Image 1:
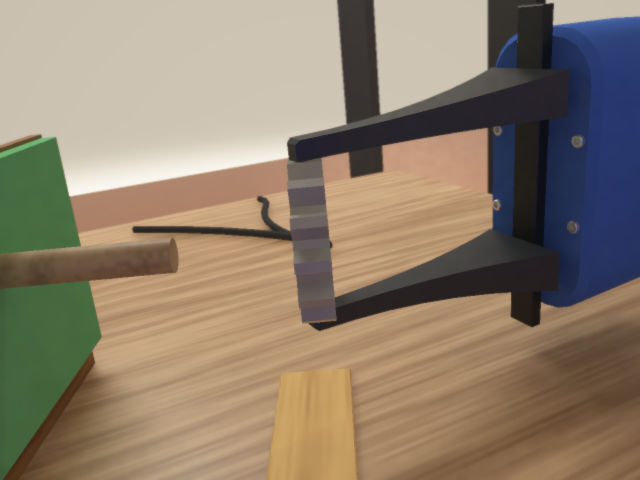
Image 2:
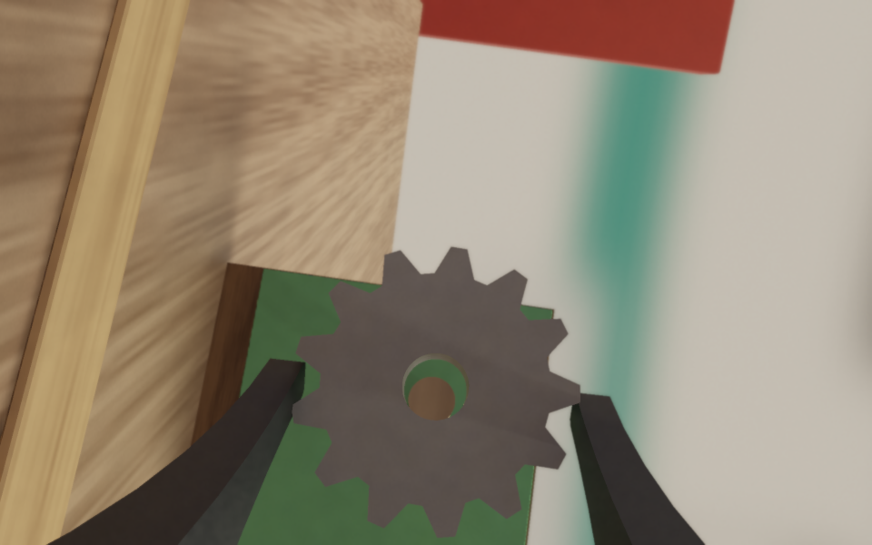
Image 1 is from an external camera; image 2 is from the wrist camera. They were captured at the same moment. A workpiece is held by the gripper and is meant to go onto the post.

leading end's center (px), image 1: (295, 241)
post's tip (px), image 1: (173, 255)
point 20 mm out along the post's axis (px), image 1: (233, 249)
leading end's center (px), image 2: (435, 390)
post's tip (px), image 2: (431, 400)
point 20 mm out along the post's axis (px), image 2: (431, 395)
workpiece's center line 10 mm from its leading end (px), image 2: (435, 386)
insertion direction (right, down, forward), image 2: [0.00, 0.20, 0.98]
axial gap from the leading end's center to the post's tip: 41.0 mm
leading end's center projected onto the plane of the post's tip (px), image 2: (434, 401)
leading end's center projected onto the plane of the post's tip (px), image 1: (173, 253)

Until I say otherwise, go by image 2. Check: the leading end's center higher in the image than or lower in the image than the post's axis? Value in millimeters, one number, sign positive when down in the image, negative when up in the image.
0.2
